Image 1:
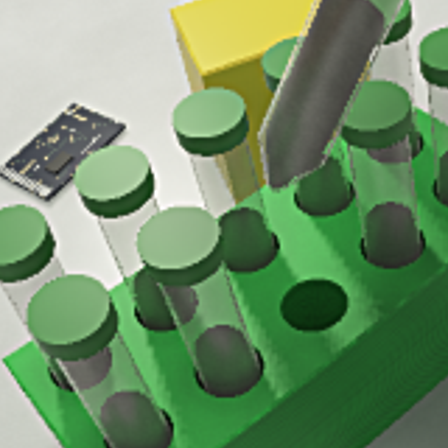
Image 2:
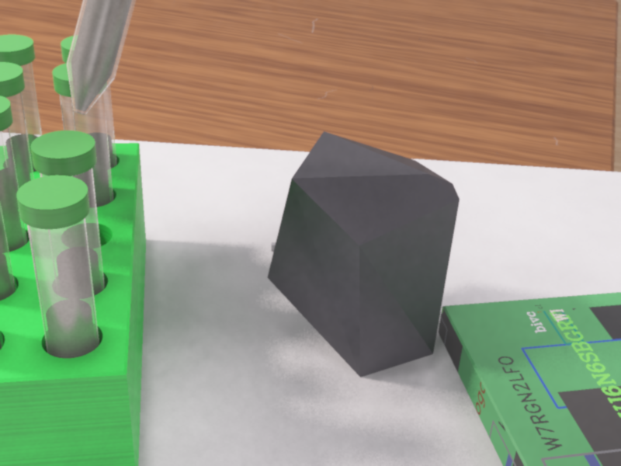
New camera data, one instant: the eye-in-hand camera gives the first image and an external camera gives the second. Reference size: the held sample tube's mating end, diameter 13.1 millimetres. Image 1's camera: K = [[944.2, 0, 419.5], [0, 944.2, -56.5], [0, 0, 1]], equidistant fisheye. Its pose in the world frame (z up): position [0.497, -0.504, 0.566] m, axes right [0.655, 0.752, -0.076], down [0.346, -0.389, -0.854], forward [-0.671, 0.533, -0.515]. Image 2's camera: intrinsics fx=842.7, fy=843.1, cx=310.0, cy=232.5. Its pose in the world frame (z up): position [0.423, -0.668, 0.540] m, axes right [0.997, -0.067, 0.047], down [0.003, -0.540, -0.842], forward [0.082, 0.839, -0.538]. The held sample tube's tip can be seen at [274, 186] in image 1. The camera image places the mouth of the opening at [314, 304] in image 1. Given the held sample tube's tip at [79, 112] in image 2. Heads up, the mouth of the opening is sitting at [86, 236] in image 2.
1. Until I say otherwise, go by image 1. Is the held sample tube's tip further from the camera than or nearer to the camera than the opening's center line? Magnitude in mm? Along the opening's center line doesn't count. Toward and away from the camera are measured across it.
nearer, 3.6 mm

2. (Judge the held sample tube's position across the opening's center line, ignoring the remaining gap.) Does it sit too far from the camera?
No.

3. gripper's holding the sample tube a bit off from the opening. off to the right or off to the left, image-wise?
to the left

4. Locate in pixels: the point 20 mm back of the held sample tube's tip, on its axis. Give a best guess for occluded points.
[307, 113]

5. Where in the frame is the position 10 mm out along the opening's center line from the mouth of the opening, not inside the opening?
[307, 277]

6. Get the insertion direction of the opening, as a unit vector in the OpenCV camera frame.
[0.08, 0.85, 0.51]

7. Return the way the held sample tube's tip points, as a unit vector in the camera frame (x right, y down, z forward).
[-0.38, 0.80, 0.46]

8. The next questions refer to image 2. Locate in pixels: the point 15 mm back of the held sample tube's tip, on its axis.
[93, 59]

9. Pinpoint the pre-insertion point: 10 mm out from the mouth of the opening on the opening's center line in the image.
[83, 208]

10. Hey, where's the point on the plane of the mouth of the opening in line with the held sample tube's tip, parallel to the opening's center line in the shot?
[93, 241]

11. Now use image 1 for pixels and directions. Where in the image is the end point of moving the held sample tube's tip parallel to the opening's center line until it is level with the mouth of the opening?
[309, 318]

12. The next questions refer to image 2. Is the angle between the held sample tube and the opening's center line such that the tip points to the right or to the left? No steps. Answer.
left

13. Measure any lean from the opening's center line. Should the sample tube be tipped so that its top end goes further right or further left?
left

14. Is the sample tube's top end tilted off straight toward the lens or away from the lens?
Away from the lens, 18 degrees.

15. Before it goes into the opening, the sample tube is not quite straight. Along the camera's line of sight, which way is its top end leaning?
Away from the camera
